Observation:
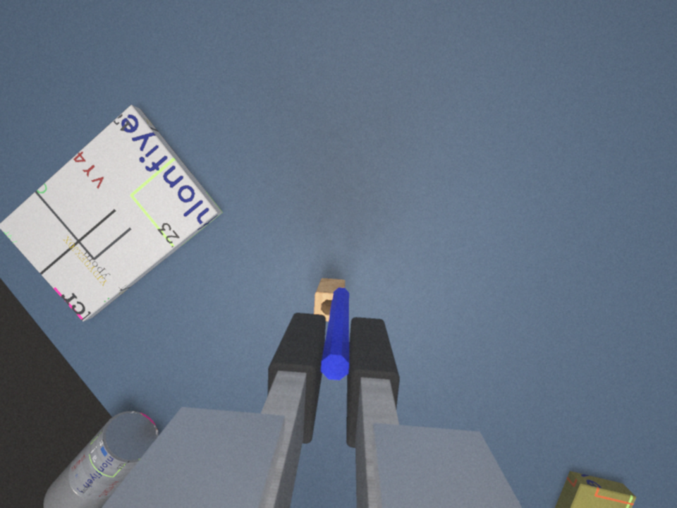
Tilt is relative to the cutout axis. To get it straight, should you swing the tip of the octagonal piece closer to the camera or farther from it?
farther
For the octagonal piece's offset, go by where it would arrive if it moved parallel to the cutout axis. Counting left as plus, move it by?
5 mm
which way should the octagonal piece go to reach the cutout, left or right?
left
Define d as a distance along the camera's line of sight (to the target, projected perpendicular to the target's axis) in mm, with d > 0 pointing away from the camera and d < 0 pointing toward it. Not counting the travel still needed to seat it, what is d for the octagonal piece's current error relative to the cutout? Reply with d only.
-10
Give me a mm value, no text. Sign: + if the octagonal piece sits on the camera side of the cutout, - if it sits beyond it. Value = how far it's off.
10
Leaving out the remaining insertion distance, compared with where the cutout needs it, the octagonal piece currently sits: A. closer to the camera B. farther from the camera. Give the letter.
A
